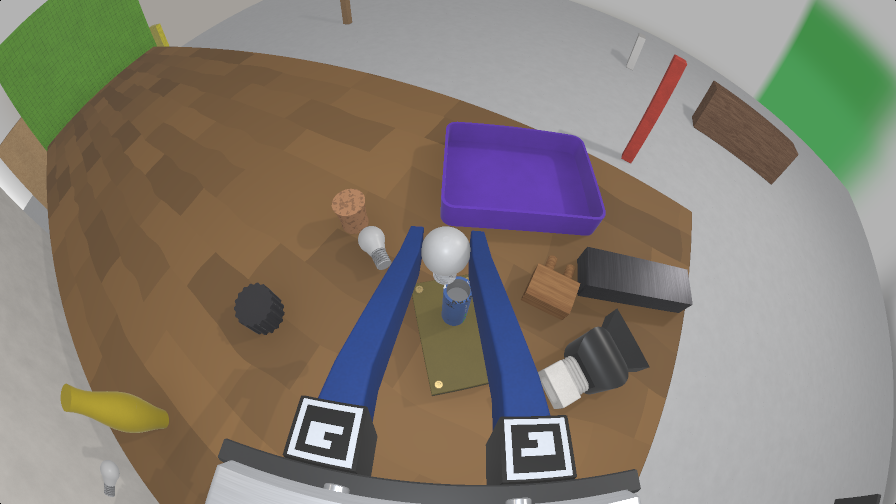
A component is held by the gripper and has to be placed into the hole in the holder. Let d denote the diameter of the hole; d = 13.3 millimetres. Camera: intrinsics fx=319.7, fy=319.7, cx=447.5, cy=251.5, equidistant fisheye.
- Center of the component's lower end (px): (444,274)
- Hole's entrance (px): (458,290)
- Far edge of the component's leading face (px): (446,263)
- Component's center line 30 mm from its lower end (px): (446,245)
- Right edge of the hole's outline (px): (470,291)
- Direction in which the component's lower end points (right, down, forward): [-0.03, 0.45, 0.89]
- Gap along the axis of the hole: 18.6 mm
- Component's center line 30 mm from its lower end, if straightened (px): (447,242)
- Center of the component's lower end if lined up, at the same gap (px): (461,275)
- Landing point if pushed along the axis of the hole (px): (443,288)
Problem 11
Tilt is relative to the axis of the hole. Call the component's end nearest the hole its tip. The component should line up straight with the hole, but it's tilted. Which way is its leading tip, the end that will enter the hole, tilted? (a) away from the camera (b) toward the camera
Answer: a
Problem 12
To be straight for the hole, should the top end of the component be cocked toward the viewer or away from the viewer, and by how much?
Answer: Away from the viewer, 3°
